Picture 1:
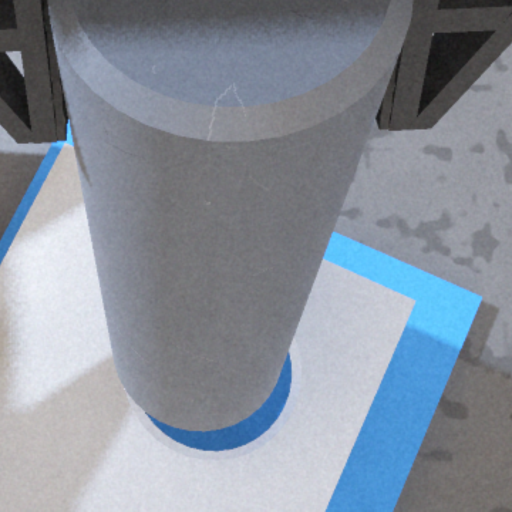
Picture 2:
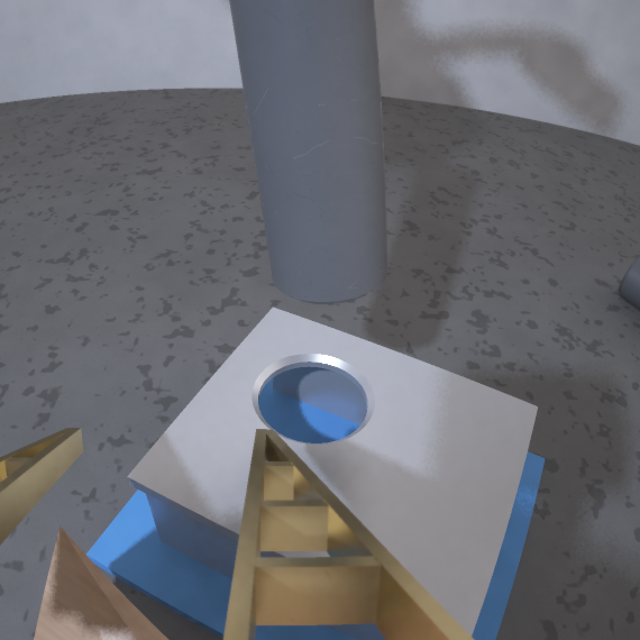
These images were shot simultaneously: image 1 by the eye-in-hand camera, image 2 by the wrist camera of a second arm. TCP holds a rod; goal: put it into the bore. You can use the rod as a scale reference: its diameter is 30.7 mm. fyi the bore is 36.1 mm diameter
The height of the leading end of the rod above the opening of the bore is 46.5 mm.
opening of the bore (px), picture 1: (210, 367)
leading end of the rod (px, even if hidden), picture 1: (196, 347)
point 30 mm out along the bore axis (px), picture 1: (201, 351)
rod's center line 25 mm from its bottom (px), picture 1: (200, 305)
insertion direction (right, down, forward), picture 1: [0.19, 0.32, 0.93]
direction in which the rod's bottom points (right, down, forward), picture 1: [0.10, 0.46, 0.88]
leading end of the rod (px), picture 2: (330, 277)
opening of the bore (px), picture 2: (313, 395)
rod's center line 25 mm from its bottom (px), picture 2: (322, 190)
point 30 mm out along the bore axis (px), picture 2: (321, 324)
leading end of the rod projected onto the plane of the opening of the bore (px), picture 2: (317, 395)
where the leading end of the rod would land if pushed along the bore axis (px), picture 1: (210, 373)
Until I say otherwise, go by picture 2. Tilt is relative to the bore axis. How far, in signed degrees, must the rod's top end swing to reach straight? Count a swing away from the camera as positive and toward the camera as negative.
-4°
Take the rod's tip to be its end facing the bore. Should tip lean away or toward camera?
away
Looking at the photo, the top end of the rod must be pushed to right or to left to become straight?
right
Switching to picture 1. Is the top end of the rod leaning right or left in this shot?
Right.
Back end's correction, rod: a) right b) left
b
